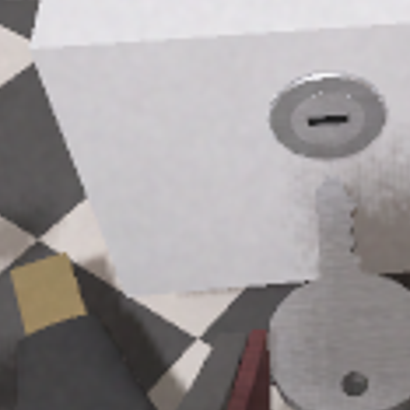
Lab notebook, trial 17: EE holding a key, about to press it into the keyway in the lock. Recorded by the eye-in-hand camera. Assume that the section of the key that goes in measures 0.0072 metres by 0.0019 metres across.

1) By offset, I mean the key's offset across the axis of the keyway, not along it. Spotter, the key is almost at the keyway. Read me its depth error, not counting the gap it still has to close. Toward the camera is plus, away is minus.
-3 mm

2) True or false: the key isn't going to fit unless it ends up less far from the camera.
True
